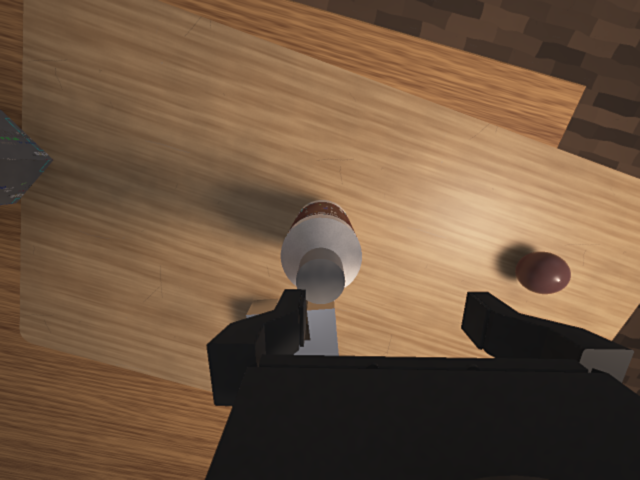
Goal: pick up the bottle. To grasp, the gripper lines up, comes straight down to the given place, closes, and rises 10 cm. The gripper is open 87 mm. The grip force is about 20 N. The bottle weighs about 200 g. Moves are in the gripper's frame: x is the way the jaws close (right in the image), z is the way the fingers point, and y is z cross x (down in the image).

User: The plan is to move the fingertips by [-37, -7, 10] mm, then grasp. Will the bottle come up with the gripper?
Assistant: Yes.

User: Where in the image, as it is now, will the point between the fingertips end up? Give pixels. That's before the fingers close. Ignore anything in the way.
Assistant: [318, 288]

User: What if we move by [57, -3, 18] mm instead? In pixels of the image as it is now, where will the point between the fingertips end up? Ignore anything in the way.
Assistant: [470, 290]

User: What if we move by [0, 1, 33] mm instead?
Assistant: [373, 284]

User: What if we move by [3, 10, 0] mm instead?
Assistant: [389, 325]

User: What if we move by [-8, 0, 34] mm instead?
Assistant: [362, 282]
